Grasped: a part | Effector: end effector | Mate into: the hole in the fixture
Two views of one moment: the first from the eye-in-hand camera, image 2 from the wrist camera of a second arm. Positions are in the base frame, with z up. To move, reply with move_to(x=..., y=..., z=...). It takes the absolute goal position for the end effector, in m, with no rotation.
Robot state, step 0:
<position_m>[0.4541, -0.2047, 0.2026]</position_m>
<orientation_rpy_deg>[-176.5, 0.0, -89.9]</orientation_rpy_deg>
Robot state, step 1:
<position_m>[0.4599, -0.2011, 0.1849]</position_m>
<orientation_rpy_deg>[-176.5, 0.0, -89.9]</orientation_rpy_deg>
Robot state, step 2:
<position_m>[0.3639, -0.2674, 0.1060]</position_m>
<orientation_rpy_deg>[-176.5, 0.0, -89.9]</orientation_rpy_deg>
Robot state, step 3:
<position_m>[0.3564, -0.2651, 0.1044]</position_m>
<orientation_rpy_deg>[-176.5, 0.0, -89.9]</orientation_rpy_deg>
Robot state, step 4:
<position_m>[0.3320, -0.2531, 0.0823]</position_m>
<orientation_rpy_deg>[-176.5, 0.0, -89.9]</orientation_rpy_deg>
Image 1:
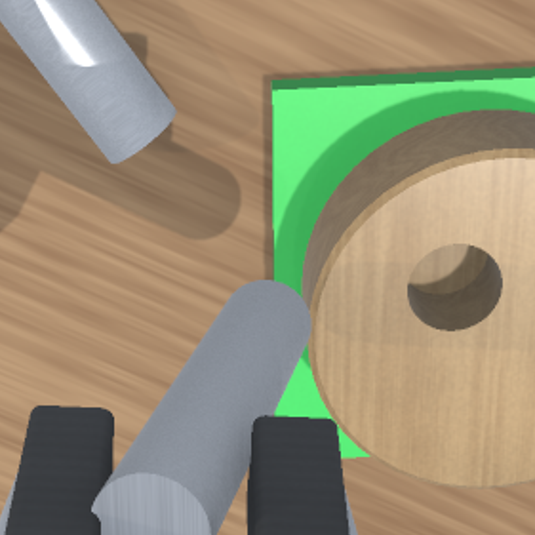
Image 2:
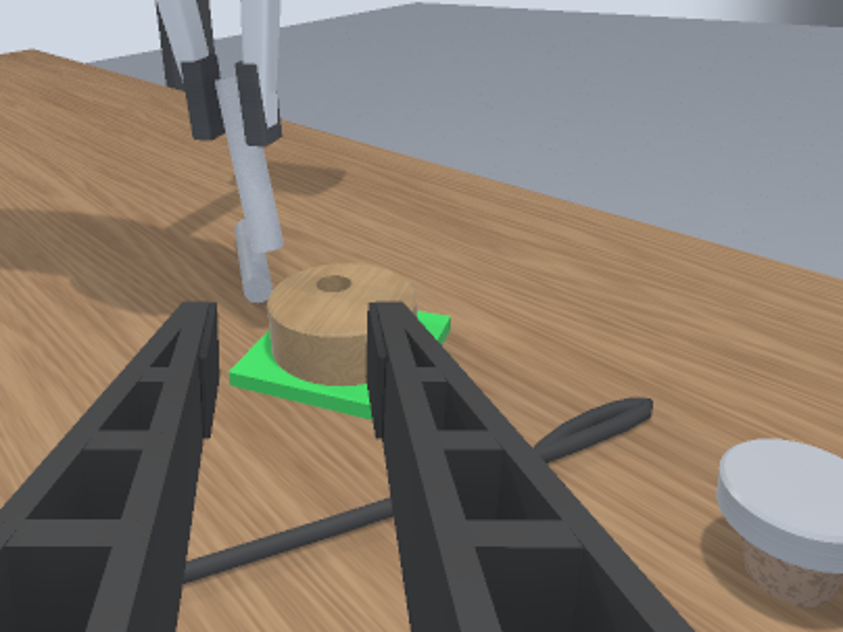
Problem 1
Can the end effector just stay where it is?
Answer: move_to(x=0.3320, y=-0.2531, z=0.0823)

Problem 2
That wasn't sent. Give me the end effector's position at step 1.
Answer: [0.4599, -0.2011, 0.1849]
